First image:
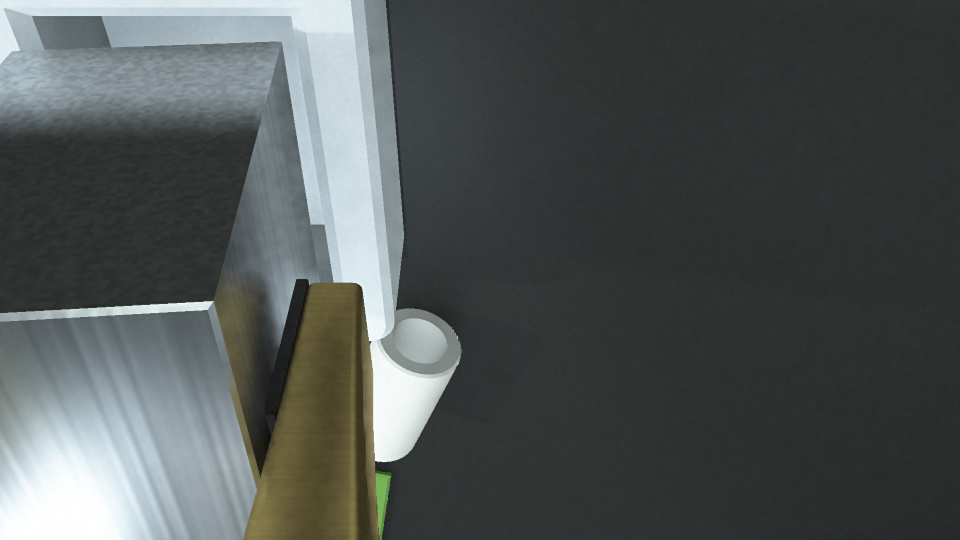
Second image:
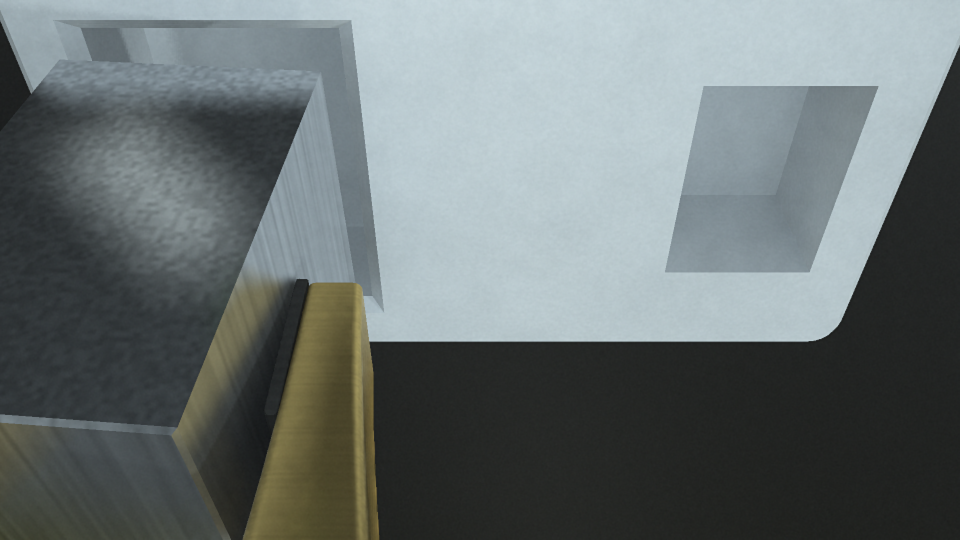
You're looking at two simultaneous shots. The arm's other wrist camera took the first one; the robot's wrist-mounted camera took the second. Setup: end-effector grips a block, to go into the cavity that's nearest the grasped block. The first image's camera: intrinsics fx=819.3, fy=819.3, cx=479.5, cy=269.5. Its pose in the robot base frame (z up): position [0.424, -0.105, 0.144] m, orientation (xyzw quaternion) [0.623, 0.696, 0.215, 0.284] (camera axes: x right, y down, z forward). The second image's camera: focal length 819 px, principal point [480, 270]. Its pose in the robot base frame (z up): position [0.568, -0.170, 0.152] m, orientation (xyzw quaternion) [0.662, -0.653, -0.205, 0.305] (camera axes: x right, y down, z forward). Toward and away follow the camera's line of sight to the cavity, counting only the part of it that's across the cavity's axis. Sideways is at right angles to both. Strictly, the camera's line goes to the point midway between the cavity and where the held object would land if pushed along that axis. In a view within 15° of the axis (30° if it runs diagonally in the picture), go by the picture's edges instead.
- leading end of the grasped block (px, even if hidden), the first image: [191, 205]
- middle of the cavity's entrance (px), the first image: [200, 180]
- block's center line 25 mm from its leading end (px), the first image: [150, 325]
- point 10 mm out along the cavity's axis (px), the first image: [180, 223]
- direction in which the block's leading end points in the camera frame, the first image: [-0.09, -0.61, 0.78]
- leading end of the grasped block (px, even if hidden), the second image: [233, 210]
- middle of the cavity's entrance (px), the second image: [243, 188]
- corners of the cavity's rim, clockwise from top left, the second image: [74, 35], [336, 35], [371, 304], [171, 304]
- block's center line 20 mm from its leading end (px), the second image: [184, 318]
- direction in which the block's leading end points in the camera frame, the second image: [0.09, -0.71, 0.69]
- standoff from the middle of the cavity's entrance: 5.5 mm
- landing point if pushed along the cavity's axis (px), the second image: [241, 186]
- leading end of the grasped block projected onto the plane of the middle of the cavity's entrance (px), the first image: [201, 182]
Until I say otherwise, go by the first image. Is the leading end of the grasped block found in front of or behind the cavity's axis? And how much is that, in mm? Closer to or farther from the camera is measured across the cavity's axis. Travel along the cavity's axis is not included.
behind, 0.2 mm
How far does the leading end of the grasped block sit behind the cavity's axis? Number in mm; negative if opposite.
0.2
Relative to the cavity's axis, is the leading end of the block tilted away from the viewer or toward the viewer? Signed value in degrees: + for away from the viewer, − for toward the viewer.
5
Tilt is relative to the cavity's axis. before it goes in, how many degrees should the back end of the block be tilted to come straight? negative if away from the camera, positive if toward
-5°
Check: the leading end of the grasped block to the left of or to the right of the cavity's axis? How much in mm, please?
right, 0.3 mm
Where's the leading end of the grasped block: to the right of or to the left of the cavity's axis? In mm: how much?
right, 0.3 mm
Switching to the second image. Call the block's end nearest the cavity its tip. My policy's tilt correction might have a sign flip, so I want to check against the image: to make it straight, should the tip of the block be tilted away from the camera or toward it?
The tip should be tilted away from the camera.
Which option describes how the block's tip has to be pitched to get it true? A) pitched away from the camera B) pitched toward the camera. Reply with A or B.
A
